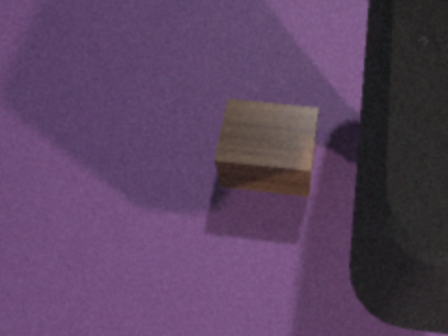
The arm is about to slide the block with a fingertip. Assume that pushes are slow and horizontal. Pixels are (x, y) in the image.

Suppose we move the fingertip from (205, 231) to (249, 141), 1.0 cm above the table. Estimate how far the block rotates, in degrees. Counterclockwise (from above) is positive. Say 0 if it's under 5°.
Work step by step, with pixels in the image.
In the image, it goes mostly up.
The center of mass is at (268, 148).
The push's line passes left of the center of mass.
Pushing up, left of the center of mass, turns it clockwise.
Answer: -57
